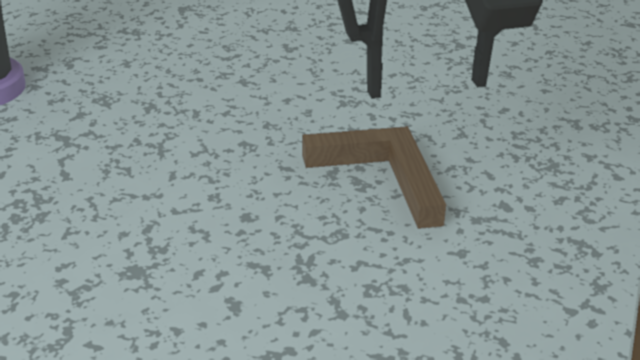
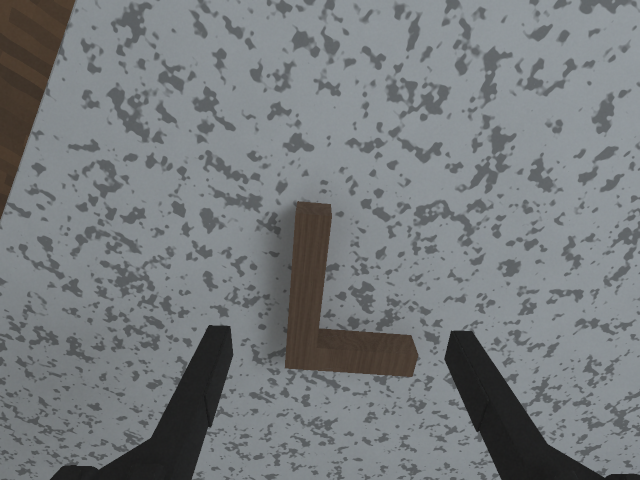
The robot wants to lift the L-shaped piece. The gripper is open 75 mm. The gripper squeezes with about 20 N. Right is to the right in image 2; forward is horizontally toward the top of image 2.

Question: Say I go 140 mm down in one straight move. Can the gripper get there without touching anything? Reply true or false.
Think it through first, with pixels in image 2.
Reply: Path of the gripper's tip: [340, 342] to [329, 205]
Height above the table: 126 mm to -15 mm
After 127 mm, a finger hits the table at [387, 205].
Answer: false
